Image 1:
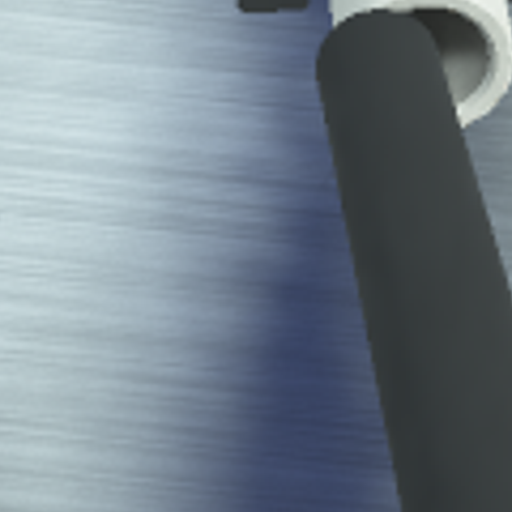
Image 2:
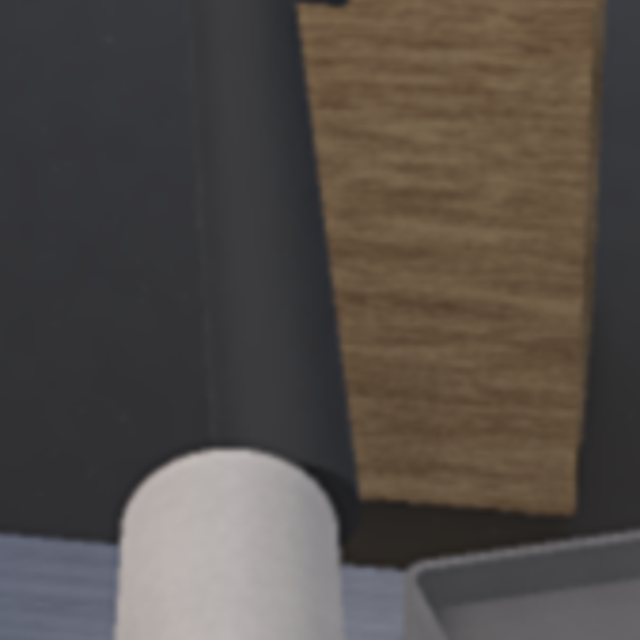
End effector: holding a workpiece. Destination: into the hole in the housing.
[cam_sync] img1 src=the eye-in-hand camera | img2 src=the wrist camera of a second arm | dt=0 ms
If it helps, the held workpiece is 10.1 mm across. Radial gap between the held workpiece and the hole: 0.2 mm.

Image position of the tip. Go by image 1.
[377, 65]
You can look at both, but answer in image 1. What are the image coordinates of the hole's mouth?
[426, 65]
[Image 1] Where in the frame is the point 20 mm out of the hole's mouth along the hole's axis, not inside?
[449, 215]
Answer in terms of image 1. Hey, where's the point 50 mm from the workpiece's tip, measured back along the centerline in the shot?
[466, 422]
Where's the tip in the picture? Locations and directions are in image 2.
[289, 515]
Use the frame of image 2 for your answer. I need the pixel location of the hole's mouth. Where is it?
[229, 531]
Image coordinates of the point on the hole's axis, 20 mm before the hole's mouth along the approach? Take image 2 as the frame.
[229, 358]
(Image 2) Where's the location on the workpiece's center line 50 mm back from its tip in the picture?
[249, 83]
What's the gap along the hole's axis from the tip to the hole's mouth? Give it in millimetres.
0.8 mm
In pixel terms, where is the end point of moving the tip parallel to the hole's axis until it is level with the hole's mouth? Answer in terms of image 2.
[289, 523]
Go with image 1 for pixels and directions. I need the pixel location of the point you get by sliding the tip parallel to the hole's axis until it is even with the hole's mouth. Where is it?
[376, 59]
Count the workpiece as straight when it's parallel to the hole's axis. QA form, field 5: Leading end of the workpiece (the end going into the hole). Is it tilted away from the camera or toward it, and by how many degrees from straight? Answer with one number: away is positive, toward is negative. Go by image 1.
7°
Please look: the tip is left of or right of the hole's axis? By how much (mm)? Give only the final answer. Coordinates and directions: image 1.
Left, 4.0 mm
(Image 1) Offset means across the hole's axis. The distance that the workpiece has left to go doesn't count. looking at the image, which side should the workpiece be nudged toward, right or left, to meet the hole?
right
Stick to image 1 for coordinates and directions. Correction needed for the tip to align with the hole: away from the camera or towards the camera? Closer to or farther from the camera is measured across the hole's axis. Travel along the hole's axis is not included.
Away
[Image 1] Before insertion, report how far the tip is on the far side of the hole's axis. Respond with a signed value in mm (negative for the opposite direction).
-1.2
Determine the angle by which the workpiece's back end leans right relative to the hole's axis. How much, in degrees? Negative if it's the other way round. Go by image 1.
3
